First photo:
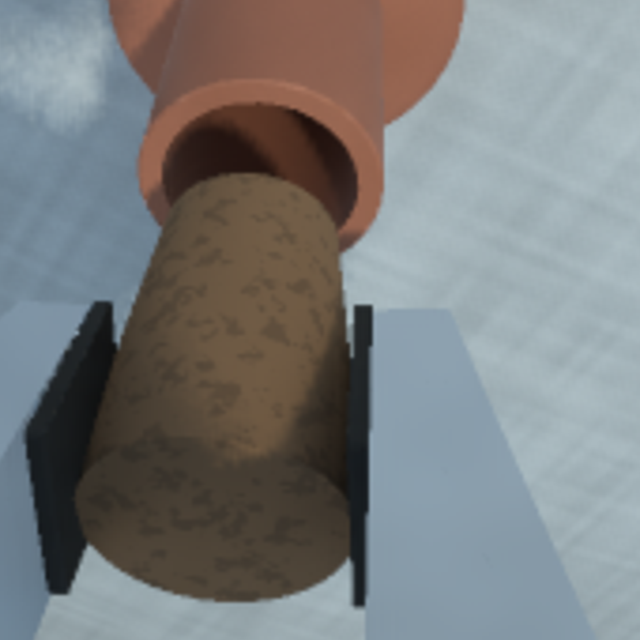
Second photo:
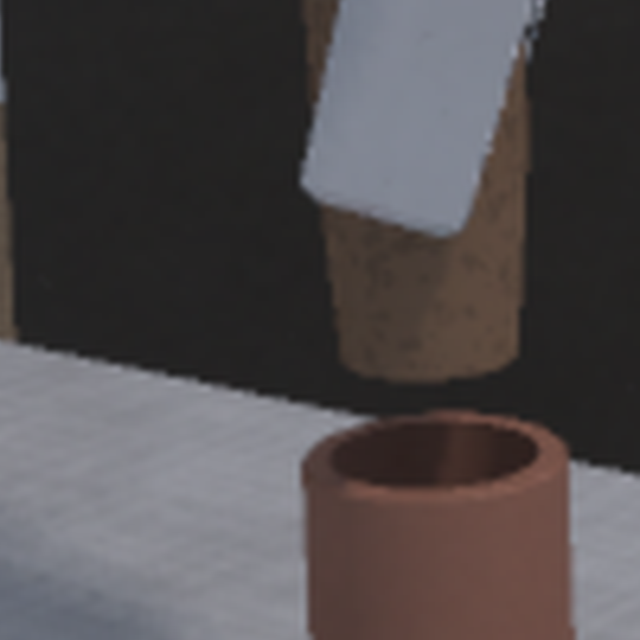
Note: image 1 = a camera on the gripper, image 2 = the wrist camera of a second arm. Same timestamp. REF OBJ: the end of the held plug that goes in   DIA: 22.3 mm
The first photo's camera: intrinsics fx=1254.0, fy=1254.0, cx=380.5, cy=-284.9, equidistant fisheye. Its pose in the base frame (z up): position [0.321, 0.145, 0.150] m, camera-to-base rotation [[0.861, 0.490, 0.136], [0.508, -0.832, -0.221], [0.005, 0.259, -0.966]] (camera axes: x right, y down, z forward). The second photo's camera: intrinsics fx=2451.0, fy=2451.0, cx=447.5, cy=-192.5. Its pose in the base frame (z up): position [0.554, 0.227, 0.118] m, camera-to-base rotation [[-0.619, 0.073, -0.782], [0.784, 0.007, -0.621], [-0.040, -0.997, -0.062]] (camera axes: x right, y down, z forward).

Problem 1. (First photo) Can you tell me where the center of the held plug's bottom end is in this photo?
(251, 242)
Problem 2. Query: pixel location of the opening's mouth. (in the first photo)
(259, 183)
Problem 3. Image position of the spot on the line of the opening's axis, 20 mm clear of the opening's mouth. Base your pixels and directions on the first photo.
(244, 296)
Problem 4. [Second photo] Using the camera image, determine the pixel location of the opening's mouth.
(434, 453)
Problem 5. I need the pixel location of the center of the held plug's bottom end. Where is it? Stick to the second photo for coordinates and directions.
(429, 354)
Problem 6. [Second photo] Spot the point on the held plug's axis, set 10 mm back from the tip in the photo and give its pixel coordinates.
(425, 262)
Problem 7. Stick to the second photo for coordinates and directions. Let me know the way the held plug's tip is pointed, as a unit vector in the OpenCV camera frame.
[0.04, 1.00, 0.06]
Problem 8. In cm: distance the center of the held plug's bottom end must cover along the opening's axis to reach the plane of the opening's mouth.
1.08 cm
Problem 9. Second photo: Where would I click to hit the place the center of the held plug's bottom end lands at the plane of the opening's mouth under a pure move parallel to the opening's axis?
(433, 453)
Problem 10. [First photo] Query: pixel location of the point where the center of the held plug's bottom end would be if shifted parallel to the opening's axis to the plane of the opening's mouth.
(258, 184)
